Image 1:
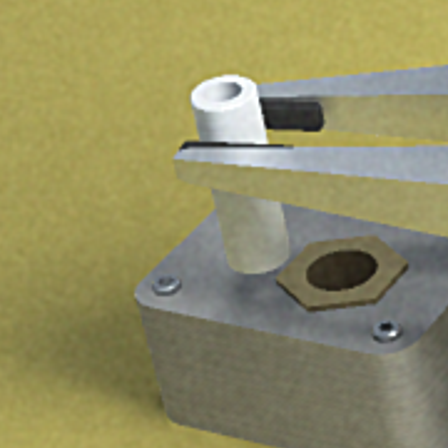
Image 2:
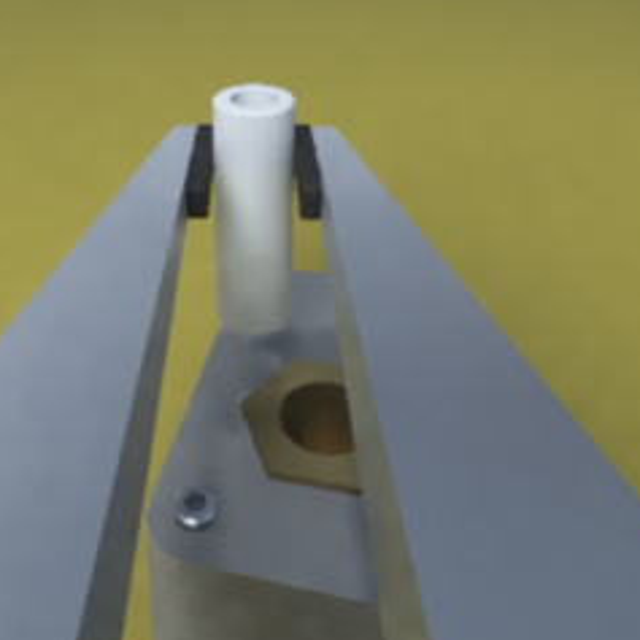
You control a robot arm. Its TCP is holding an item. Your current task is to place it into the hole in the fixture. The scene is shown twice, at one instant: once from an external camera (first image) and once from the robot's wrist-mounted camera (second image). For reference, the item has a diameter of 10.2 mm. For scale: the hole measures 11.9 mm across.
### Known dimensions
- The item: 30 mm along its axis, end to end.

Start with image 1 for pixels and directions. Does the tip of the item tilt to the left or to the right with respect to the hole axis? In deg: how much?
0 degrees
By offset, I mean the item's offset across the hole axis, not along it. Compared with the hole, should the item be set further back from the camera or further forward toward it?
Further back
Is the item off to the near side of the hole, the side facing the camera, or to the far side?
near
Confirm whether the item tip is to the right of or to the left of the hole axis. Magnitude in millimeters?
left, 12.4 mm
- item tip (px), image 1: (259, 255)
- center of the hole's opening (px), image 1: (341, 270)
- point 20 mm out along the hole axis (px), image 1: (320, 166)
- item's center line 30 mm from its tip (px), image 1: (223, 93)
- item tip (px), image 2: (253, 309)
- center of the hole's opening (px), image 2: (326, 416)
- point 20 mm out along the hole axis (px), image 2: (330, 275)
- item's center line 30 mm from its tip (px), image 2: (254, 99)
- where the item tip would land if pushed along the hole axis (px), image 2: (253, 362)
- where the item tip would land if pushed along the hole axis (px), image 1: (269, 298)
